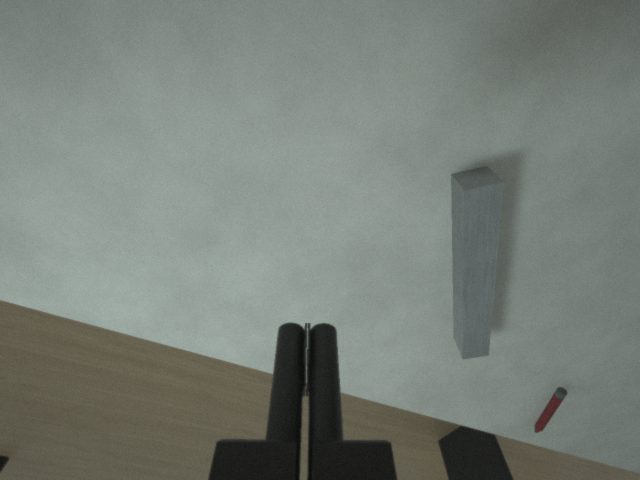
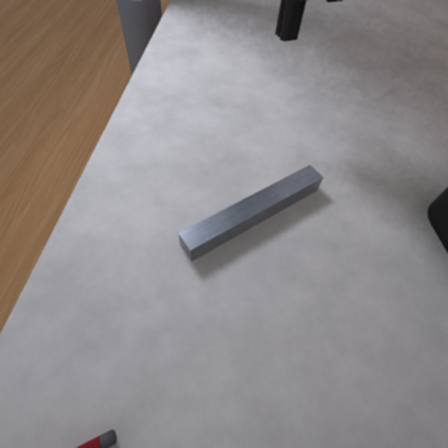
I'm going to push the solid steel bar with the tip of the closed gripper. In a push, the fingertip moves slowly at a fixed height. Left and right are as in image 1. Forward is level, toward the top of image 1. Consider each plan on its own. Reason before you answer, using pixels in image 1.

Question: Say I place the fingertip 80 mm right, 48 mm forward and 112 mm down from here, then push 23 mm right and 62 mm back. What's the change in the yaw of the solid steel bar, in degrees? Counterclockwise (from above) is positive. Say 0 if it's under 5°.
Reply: Center of mass: (472, 278)
Path: (450, 120) to (464, 213)
The line of the push goes through the center of mass.
That leaves almost no lever to turn it.
Answer: 0

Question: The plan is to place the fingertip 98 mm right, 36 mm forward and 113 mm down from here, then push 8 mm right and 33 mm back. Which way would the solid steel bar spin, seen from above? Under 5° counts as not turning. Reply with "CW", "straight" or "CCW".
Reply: Center of mass: (472, 278)
Path: (476, 141) to (474, 191)
Looking along the push, its line passes 1 mm right of the center of mass.
That leaves almost no lever to turn it.
Answer: straight

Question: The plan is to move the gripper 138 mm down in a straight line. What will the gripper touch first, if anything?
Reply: Path of the gripper's tip: (307, 340) to (311, 179)
Height above the table: 125 mm to -13 mm
After 127 mm, a finger hits the table at (310, 173).
Answer: The table

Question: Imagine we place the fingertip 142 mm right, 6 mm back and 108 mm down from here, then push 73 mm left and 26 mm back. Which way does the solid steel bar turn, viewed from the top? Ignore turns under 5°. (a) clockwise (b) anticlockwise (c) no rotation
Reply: Center of mass: (472, 278)
Path: (528, 206) to (409, 238)
Looking along the push, its line passes 59 mm right of the center of mass.
Pushing on the right turns it counterclockwise.
Answer: b

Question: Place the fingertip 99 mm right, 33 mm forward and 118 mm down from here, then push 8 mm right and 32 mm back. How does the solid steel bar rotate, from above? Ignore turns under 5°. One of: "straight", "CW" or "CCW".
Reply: Center of mass: (472, 278)
Path: (473, 142) to (472, 190)
The line of the push goes through the center of mass.
That leaves almost no lever to turn it.
Answer: straight

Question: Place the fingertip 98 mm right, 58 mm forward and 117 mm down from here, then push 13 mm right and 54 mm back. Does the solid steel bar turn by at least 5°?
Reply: Center of mass: (472, 278)
Path: (483, 99) to (480, 187)
Looking along the push, its line passes 4 mm left of the center of mass.
That leaves almost no lever to turn it.
Answer: No.
